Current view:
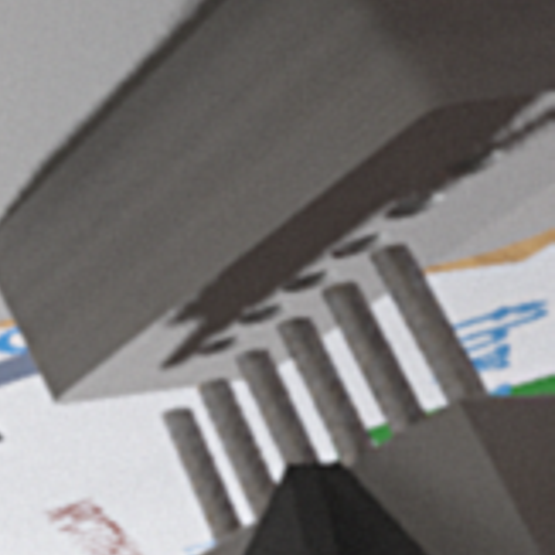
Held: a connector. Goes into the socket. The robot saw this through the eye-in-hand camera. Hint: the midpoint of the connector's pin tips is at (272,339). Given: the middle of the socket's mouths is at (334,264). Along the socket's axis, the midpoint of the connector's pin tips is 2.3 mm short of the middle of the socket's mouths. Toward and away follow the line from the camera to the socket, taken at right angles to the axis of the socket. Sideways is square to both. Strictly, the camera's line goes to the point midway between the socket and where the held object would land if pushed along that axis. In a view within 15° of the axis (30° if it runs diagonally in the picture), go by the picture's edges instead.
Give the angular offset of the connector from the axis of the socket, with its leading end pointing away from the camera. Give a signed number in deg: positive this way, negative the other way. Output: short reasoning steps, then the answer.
Leading end at (272,339)
10 mm back along its center line: (352,505)
If it were straight, that would be at (369,503)
The difference has a component of 2.3 px toward the camera
At about 3.41 px/mm, that's 2.3 / 3.41 = 0.7 mm
Its back end leans asin(0.7 / 10) = 4° that way, so its leading end points away from the camera
Answer: 4

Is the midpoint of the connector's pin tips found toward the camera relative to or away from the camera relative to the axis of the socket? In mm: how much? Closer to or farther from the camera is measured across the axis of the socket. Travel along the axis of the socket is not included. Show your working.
Leading end at (272,339), socket at (334,264)
Gap along the axis ≈ 2.3 mm
Pushed straight in, it lands at (251,303)
Its miss has a component of 11.0 px away from the camera
Scale that way ≈ 4.61 px/mm
Offset = 11.0 / 4.61 = 2.4 mm
Answer: away, 2.4 mm

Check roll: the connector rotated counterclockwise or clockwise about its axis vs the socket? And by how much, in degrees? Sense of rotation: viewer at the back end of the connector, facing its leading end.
counterclockwise, 3°

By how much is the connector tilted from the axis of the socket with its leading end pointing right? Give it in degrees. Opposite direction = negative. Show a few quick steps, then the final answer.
Leading end at (272,339)
10 mm back along its center line: (352,505)
If it were straight, that would be at (369,503)
The difference has a component of 16.1 px left
At about 19.08 px/mm, that's 16.1 / 19.08 = 0.8 mm
Its back end leans asin(0.8 / 10) = 5° that way, so its leading end points right
Answer: 5
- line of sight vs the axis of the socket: 75°
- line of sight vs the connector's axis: 73°
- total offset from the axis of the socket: 5.7 mm
